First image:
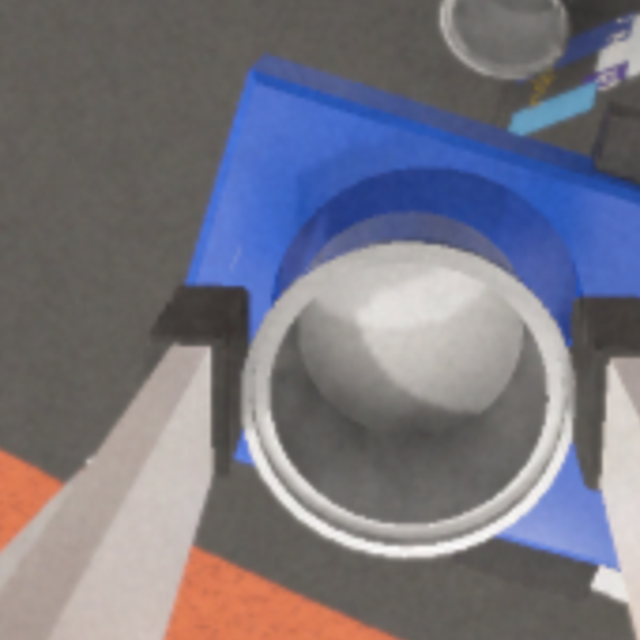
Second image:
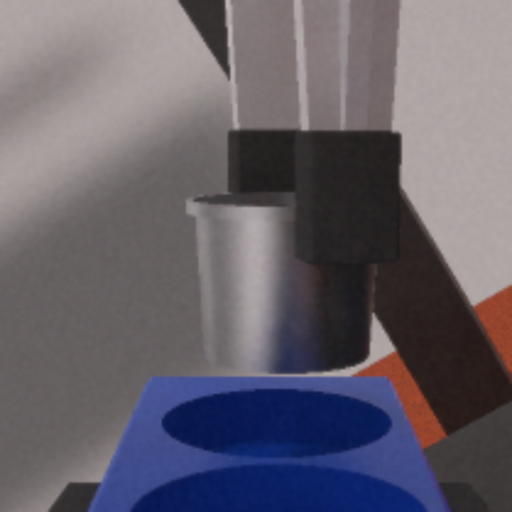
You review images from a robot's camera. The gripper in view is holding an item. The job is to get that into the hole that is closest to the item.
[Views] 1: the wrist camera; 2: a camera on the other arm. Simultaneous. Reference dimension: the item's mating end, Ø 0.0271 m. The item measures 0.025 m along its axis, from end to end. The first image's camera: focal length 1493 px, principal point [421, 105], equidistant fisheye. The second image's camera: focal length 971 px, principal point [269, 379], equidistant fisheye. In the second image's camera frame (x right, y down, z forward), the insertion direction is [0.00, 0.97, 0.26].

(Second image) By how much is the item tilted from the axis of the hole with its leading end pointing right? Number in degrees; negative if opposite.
0

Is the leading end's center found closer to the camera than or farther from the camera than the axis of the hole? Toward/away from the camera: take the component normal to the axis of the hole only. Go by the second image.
Farther

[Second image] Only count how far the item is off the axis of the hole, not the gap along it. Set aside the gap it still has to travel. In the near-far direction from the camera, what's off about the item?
It's too far from the camera.

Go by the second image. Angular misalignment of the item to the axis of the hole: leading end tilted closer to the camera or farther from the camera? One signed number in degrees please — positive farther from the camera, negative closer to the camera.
0

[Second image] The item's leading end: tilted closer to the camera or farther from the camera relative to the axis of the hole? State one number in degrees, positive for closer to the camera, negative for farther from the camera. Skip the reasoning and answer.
0
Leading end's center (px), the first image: [410, 328]
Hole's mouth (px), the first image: [427, 321]
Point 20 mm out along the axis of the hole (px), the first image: [427, 375]
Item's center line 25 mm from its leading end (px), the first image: [408, 404]
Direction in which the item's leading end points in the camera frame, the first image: [0.00, -0.15, 0.99]
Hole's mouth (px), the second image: [276, 419]
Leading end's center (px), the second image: [286, 353]
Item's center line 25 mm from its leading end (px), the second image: [287, 199]
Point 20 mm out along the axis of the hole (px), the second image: [277, 298]
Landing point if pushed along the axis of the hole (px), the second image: [286, 415]
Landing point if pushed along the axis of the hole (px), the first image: [411, 303]
